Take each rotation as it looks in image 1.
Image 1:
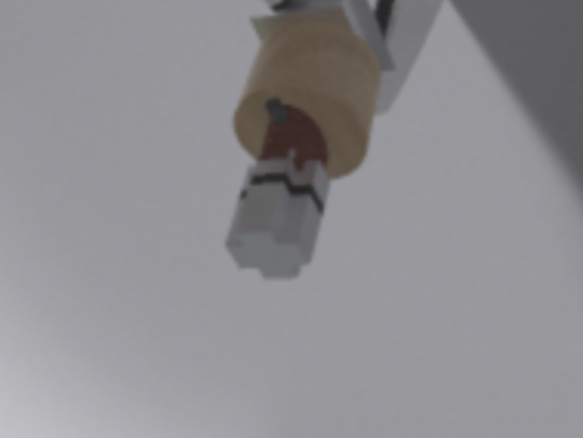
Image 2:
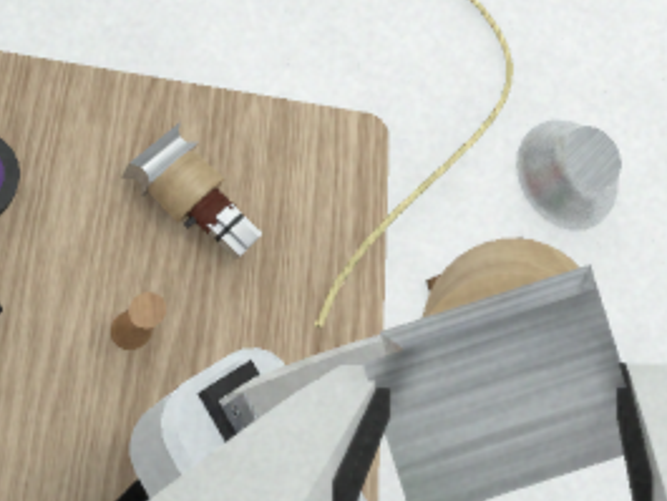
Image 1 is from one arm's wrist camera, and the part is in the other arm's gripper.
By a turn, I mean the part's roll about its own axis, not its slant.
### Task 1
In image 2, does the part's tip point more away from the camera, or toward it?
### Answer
away
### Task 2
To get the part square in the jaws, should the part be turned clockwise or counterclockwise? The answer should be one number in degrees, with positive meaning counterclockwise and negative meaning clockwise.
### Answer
18
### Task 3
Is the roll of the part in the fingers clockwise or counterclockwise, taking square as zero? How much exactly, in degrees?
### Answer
18° clockwise
